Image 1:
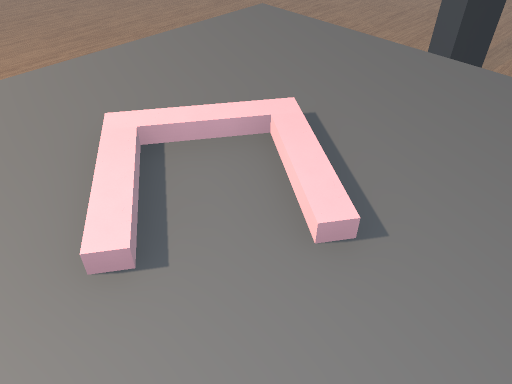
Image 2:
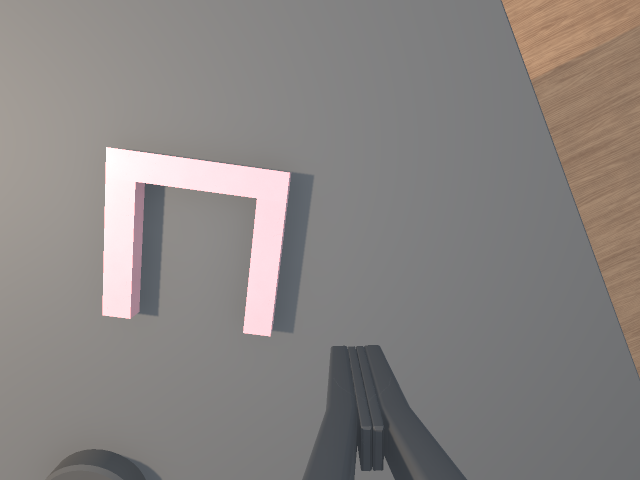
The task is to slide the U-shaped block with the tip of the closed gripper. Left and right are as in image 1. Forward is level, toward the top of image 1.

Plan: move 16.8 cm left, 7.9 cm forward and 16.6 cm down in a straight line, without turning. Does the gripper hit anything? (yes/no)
no
